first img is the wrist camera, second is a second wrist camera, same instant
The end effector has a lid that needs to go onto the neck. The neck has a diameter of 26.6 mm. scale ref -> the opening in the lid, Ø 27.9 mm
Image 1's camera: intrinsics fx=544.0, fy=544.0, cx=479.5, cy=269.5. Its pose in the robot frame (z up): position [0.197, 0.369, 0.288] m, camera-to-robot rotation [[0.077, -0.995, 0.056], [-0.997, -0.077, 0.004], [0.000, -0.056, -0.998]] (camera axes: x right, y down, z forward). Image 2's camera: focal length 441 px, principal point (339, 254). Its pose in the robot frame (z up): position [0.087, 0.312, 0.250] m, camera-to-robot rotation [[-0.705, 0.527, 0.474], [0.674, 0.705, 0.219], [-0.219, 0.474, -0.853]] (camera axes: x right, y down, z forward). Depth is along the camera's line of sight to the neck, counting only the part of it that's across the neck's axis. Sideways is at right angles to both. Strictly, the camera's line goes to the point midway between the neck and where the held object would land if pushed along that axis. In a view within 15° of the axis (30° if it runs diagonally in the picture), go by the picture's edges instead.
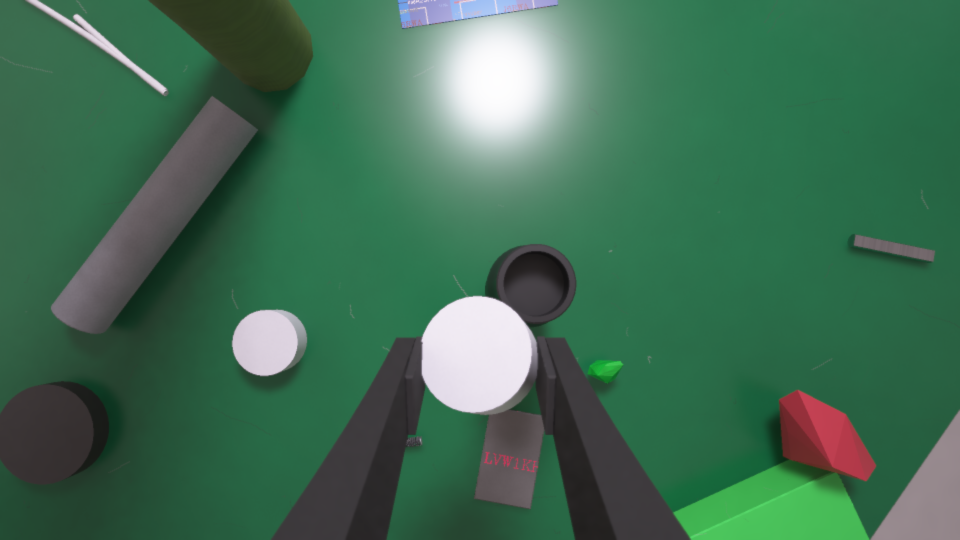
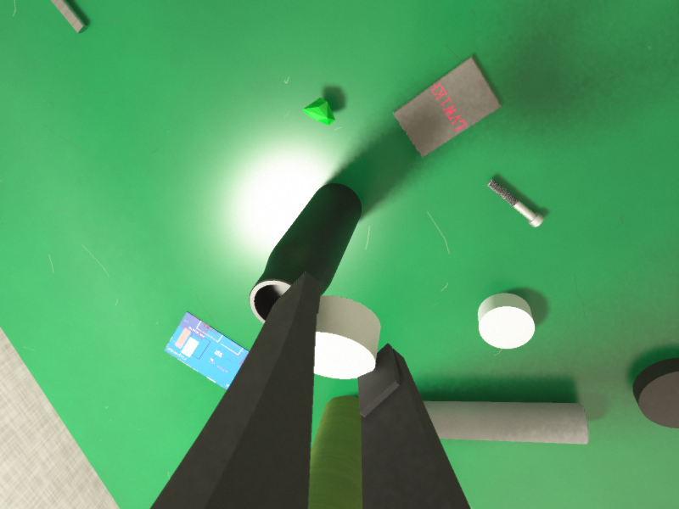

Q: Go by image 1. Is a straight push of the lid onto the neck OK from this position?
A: Not yet. Swing the lid's rear end 14° right and 14° toward the bottom of the picture, pivoting on its leading end. Move the lid 16.7 mm right and 23.8 mm toward the top of the picture. Then push it straight on.
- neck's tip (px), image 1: (536, 283)
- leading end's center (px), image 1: (486, 360)
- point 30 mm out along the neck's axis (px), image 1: (547, 280)
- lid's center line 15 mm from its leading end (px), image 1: (474, 352)
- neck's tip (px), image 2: (278, 306)
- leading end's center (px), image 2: (337, 320)
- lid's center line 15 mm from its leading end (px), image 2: (329, 356)
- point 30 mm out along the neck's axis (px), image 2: (250, 354)
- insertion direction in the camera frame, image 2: [0.22, -0.47, 0.85]
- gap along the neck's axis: 12.4 mm
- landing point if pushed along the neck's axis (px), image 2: (344, 302)
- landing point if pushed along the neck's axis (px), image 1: (486, 355)

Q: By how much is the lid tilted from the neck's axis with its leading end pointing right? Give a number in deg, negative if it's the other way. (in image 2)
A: -9

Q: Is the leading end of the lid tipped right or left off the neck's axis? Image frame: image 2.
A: left
